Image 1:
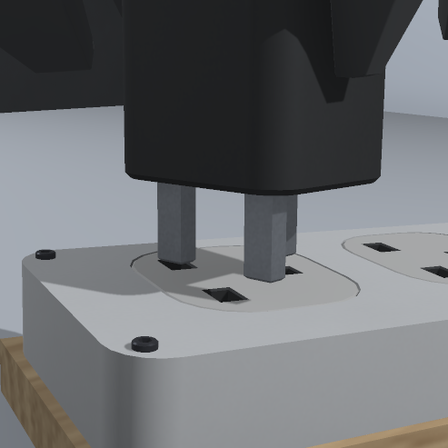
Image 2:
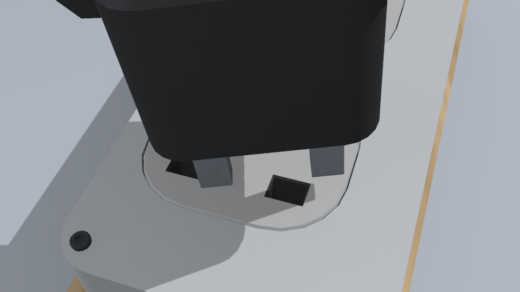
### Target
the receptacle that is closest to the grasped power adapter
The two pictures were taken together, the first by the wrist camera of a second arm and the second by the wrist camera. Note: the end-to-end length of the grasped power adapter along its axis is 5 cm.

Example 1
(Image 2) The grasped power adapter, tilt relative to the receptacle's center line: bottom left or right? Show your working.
Bottom at (269, 138)
30 mm back along its center line: (252, 25)
If it were straight, that would be at (263, 26)
The difference has a component of 10.8 px left
At about 5.86 px/mm, that's 10.8 / 5.86 = 1.8 mm
Its top leans asin(1.8 / 30) = 3° that way, so its bottom points right
So: Right
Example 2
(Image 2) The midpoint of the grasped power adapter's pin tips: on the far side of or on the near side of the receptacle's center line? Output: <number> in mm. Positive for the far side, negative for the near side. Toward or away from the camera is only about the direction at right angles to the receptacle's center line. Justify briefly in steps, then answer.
Image 2: bottom at (269, 138), receptacle at (252, 143)
Image 1: bottom at (251, 262), receptacle at (243, 274)
Let g be the gap along the axis, d the offset away from image 2's camera, and s the offset to the right in image 2
s ≈ 3.8 mm
In image 2 it looks 0.7 mm out along the axis: 0.64 g + 0.77 d - 0.02 s = 0.7
In image 1 it looks 2.5 mm out along the axis: 0.96 g + 0.21 d - 0.17 s = 2.5
Solving: g = 3.7 mm, d = -2.1 mm
So: -2.1
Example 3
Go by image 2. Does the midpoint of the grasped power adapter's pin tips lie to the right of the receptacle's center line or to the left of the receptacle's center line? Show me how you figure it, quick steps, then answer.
Bottom at (269, 138), receptacle at (252, 143)
Gap along the axis ≈ 3.7 mm
Pushed straight in, it lands at (270, 149)
Its miss has a component of 17.4 px right
Scale that way ≈ 4.64 px/mm
Offset = 17.4 / 4.64 = 3.8 mm
So: Right
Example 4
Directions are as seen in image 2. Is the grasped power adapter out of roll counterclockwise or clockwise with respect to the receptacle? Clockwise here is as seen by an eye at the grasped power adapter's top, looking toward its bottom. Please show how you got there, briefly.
Across its bottom, its midline runs from (202, 145) to (337, 131)
Matched to the receptacle, that would run from (207, 126) to (335, 151)
So it's rolled about 21° counterclockwise
So: Counterclockwise
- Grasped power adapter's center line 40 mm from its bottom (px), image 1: (254, 50)
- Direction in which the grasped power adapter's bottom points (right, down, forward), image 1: [-0.02, 0.98, 0.21]
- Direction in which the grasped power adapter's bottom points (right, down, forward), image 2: [0.11, 0.63, 0.77]
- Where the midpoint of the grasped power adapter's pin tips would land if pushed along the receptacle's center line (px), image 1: (250, 280)
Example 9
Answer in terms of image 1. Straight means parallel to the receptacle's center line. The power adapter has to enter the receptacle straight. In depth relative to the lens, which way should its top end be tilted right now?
Toward the lens
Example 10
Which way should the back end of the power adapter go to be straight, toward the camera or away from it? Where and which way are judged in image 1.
Toward the camera, by 3°.
